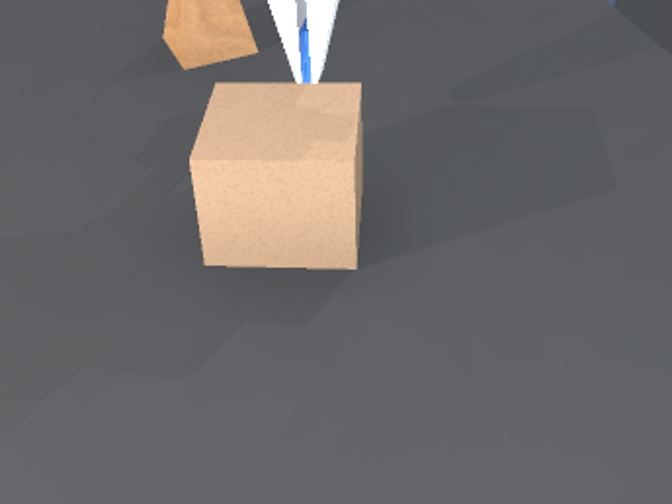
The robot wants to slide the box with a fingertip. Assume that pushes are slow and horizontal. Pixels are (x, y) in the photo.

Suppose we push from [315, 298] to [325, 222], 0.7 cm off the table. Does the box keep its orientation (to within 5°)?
No
